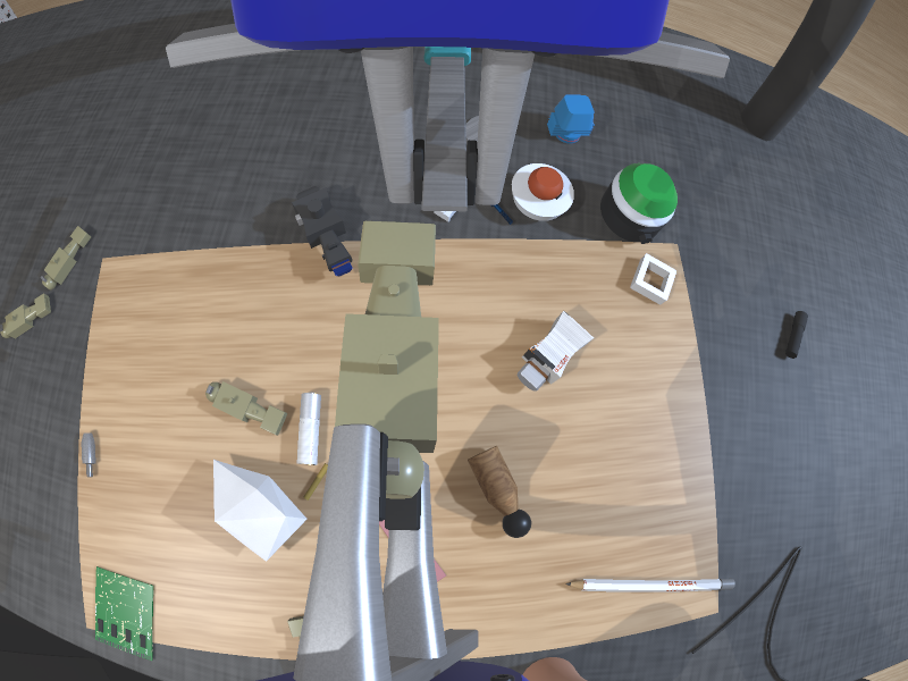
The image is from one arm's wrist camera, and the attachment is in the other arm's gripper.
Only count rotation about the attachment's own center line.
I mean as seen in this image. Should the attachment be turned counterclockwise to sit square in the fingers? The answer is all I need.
Yes
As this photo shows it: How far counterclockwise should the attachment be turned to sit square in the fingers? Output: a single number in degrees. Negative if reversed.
20
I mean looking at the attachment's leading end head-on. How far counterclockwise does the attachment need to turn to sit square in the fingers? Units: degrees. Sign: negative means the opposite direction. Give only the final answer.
-20
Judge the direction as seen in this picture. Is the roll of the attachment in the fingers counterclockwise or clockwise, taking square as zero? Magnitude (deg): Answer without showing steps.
Clockwise, 20°
